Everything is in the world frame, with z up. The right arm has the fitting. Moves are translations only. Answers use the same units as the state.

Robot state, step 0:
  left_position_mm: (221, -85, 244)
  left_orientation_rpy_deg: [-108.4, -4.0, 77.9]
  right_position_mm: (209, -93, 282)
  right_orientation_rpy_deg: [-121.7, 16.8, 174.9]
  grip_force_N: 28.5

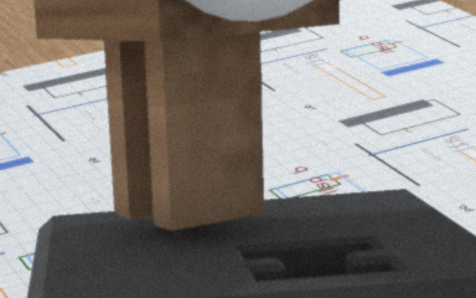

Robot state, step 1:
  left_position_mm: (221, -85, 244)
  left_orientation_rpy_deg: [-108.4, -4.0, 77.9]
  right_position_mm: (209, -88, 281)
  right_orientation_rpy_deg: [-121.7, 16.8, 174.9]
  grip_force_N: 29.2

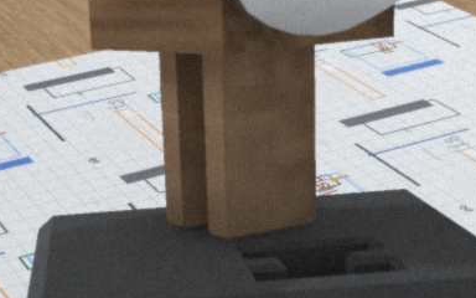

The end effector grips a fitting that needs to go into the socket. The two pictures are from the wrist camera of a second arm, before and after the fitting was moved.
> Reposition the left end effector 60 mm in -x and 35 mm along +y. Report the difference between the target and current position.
(-60, 35, 0)
